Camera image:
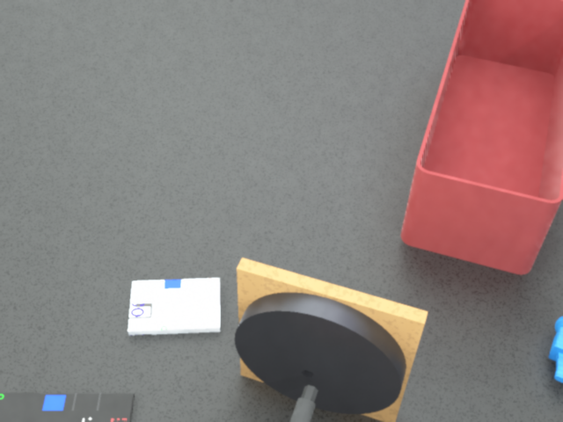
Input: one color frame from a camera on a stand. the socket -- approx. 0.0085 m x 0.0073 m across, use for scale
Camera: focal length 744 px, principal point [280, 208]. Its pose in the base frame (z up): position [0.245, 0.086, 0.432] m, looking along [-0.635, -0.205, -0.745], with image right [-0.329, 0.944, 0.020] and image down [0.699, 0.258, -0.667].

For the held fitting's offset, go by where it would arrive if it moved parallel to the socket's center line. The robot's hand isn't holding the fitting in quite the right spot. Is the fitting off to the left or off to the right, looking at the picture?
It's off to the right.

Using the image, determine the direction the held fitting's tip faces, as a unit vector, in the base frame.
[-1.00, 0.00, 0.05]
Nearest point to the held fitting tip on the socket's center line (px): [303, 386]
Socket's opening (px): [308, 374]
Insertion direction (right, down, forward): [0.33, -0.70, 0.64]

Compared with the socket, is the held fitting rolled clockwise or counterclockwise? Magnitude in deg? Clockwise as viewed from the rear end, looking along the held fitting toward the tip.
Can't tell exactly from this view: somewhere between 24° clockwise and 10° counterclockwise. A closer look or another angle would help.
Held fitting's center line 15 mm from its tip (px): [303, 412]

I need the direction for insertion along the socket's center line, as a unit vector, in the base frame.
[-1.00, 0.00, 0.00]

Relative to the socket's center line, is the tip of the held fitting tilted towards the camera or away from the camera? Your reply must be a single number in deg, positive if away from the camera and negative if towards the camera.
-3

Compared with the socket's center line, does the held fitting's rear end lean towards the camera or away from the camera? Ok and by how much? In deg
3° away
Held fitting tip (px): [311, 388]
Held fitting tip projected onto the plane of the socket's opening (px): [315, 376]
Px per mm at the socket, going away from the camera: 0.9
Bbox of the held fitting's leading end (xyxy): [305, 384, 317, 391]
